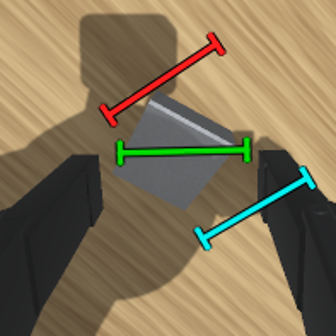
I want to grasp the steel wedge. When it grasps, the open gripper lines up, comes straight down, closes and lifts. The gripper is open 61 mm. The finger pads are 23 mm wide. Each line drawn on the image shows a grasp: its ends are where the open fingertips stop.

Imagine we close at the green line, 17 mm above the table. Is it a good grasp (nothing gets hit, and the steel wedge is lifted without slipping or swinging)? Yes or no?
No
